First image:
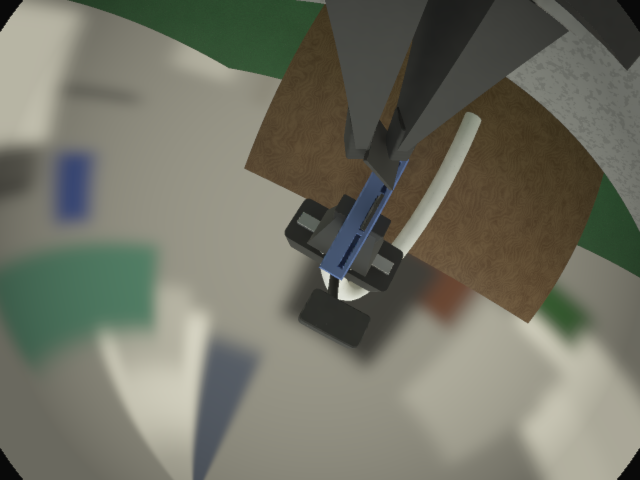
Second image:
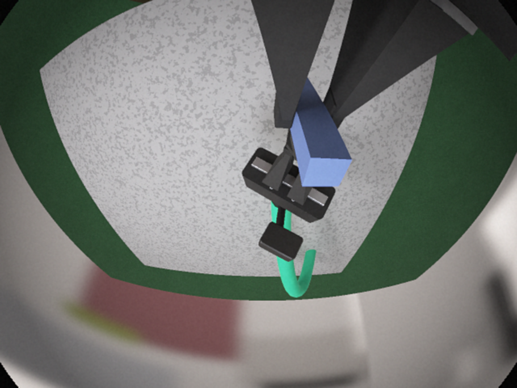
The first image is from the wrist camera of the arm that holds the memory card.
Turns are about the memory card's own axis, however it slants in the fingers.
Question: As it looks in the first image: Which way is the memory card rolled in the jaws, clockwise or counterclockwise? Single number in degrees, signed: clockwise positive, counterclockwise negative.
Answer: 23.8
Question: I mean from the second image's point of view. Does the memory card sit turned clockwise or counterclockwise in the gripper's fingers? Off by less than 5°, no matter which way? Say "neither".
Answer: counterclockwise
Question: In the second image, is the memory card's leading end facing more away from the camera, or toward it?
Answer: toward
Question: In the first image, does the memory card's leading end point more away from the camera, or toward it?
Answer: away
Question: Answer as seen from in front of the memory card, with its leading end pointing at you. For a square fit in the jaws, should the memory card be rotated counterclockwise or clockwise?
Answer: clockwise
